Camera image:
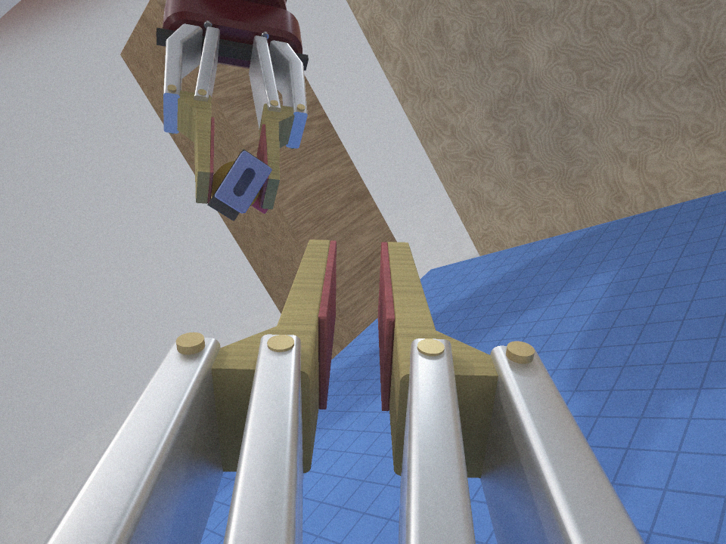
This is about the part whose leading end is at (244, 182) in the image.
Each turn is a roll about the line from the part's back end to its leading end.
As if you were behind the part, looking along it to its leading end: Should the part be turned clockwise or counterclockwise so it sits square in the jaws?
Clockwise
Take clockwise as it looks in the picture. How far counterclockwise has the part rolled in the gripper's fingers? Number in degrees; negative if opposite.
-28.0
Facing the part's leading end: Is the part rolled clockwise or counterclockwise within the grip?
Clockwise
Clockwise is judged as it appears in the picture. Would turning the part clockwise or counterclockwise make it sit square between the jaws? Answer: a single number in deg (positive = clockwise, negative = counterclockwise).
-28.0
